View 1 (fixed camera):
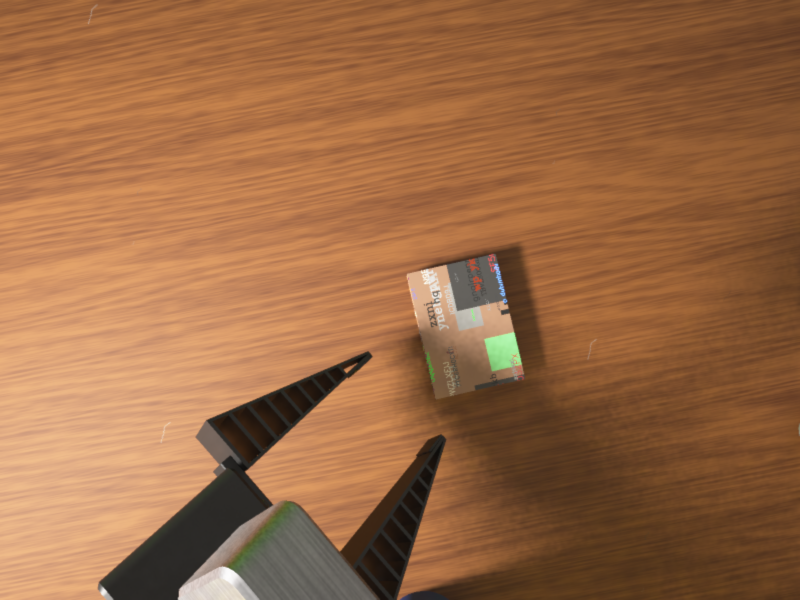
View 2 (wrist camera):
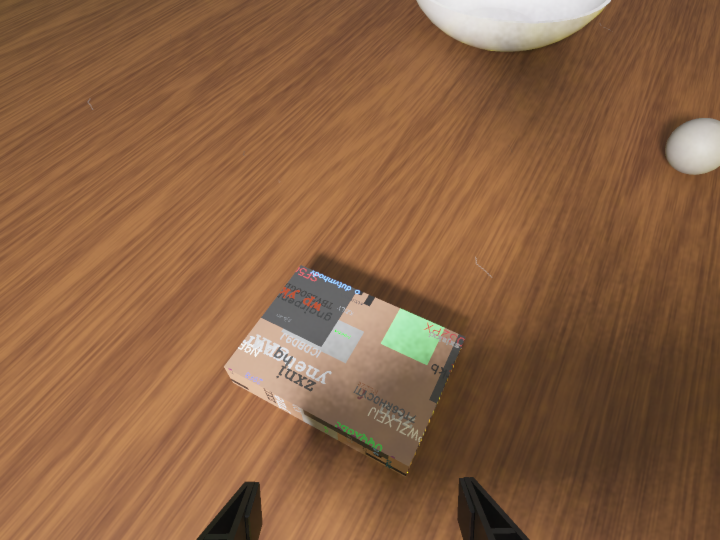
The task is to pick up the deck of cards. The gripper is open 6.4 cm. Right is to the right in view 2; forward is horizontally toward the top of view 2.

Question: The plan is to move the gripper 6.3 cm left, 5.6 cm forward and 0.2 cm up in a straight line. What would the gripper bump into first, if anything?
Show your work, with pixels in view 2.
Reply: Path of the gripper's tip: (359, 500) to (200, 342)
Height above the table: 3.9 cm to 4.0 cm
Nothing is in the way.
Answer: Nothing
